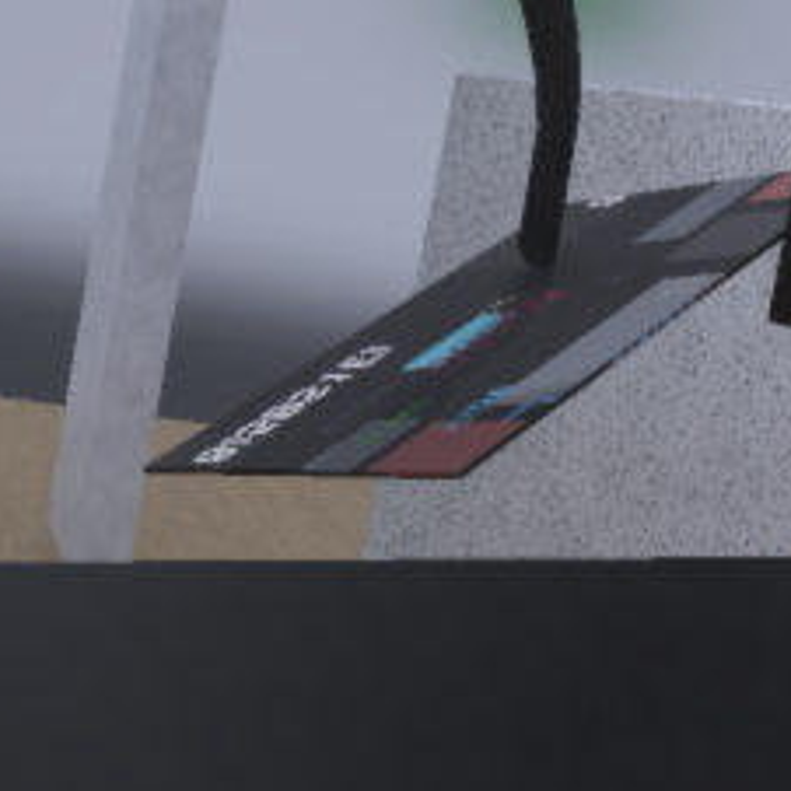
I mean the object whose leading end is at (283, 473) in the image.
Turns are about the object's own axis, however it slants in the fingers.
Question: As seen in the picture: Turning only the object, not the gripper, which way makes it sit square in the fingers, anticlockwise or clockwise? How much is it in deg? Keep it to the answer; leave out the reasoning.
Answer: Clockwise, 18 deg
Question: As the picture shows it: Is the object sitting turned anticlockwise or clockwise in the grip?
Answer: Anticlockwise
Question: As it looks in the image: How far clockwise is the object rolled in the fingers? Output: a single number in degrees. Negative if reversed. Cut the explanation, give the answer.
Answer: -18
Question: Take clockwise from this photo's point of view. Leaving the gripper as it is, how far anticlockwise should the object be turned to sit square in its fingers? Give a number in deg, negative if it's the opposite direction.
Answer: -18
